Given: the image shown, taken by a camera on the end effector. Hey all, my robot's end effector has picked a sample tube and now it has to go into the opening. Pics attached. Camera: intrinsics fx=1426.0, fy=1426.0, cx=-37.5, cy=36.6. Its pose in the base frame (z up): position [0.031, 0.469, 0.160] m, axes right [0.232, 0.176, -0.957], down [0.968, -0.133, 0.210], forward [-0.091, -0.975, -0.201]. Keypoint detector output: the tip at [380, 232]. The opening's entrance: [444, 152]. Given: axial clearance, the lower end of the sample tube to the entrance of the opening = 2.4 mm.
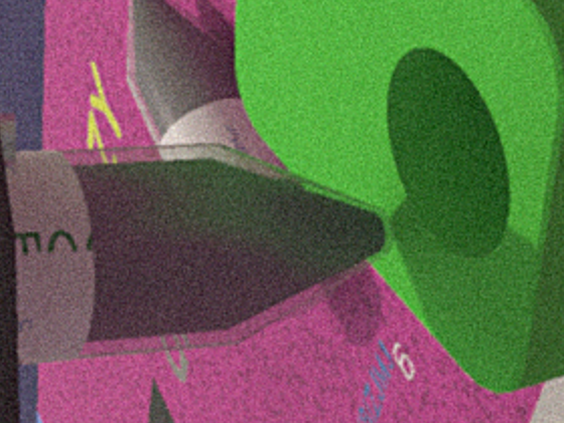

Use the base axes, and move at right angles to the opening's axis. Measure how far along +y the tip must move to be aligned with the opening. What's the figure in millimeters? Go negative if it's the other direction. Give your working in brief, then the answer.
Move toward the bottom of the picture ≈ -7.0 mm, along [1.00, 0.09, 0.00]
Move to the far side ≈ -16.6 mm, along [0.09, -1.00, 0.00]
y: -7.0 × 0.09 + -16.6 × -1.0 = 16.0 mm
So: 16.0

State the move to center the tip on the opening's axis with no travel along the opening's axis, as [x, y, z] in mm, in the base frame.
[-8.6, 15.9, 0.0]

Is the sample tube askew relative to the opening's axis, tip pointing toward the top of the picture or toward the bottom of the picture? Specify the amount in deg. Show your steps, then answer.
Tip at [380, 232]
30 mm back along its center line: [154, 247]
If it were straight, that would be at [154, 291]
The difference has a component of 43.0 px toward the top of the picture
At about 8.58 px/mm, that's 43.0 / 8.58 = 5.0 mm
Its back end leans asin(5.0 / 30) = 10° that way, so its tip points toward the bottom of the picture
So: 10° down

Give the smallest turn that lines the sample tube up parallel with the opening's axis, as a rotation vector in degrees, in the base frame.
[5, 10, 0]

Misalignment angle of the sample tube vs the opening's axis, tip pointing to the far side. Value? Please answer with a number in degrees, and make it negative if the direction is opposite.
6

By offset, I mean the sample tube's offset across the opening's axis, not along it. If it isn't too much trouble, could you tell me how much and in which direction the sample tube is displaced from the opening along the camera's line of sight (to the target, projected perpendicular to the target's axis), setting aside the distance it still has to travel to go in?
16.6 mm away from the camera

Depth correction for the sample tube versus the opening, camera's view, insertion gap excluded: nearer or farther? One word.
nearer
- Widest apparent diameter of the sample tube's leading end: 49 px
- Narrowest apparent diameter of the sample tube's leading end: 26 px
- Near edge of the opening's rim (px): [499, 135]
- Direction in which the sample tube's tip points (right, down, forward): [0.96, -0.03, 0.26]
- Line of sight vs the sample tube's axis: 59°
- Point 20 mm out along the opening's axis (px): [283, 193]
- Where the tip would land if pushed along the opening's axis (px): [397, 227]
